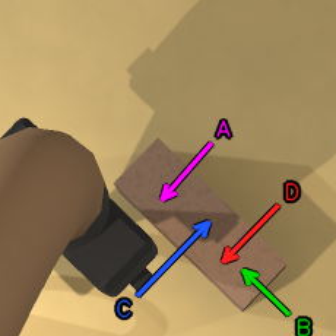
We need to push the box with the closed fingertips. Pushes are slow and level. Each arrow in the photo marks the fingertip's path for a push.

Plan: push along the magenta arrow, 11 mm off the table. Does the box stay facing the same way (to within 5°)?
No
